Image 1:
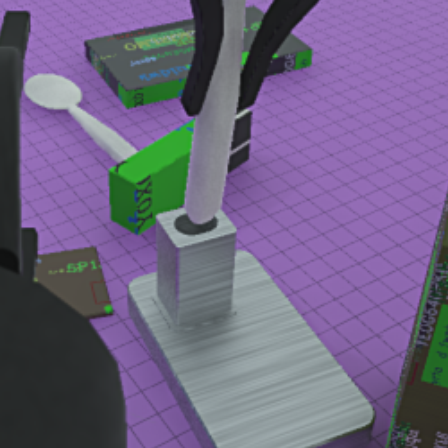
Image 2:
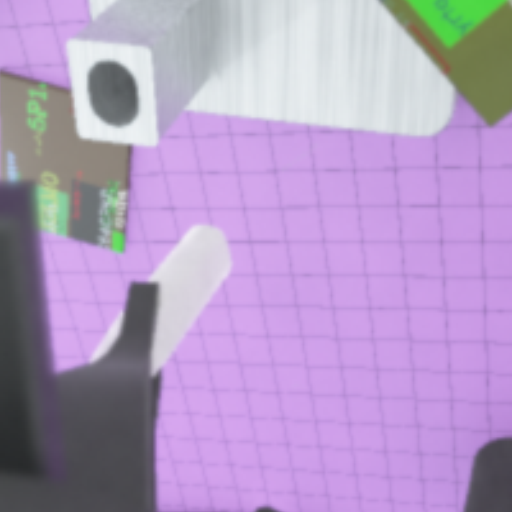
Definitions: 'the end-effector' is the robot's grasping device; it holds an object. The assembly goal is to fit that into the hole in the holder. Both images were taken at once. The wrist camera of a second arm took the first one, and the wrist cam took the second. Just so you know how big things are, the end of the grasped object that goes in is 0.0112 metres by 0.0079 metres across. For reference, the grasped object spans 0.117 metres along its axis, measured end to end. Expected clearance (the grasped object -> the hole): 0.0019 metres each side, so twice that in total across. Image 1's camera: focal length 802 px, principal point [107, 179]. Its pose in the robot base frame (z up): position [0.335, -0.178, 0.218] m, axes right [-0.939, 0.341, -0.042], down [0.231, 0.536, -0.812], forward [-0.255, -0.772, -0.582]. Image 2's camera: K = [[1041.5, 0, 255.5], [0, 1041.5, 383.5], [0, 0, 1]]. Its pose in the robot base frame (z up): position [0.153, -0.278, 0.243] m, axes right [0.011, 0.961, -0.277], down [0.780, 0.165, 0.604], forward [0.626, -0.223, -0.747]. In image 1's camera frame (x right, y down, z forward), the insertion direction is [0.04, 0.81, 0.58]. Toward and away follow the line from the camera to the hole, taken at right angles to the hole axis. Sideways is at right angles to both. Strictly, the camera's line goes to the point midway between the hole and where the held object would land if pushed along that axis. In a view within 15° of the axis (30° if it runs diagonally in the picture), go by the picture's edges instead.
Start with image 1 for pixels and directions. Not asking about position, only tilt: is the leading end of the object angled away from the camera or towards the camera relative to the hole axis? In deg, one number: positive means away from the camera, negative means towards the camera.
-3
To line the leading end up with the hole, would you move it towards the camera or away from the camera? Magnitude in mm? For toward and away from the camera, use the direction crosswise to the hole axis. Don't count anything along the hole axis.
34.9 mm away
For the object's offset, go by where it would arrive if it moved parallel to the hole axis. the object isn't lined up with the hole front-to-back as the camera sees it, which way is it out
forward, toward the camera
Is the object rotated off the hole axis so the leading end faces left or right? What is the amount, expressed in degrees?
5° left
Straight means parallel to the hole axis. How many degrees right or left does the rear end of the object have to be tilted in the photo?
5° left.
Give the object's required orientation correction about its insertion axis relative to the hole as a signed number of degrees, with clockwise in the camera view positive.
20°
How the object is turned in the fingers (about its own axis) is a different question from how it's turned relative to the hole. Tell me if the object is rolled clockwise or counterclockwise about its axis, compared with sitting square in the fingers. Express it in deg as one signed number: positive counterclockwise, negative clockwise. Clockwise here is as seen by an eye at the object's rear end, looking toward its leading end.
20
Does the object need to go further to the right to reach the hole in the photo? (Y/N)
N
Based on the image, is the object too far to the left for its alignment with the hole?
No
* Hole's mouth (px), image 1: [195, 222]
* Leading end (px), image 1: [200, 217]
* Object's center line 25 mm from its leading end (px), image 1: [212, 139]
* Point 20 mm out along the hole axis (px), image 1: [197, 174]
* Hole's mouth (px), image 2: [113, 94]
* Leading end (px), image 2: [215, 243]
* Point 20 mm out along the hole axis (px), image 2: [74, 134]
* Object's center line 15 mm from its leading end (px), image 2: [189, 277]
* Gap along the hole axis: 30.0 mm
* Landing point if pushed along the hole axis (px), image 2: [258, 172]
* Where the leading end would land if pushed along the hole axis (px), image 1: [198, 296]
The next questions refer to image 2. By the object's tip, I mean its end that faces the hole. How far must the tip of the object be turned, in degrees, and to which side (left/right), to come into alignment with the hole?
4 degrees, left
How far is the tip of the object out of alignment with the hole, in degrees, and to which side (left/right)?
4 degrees, right
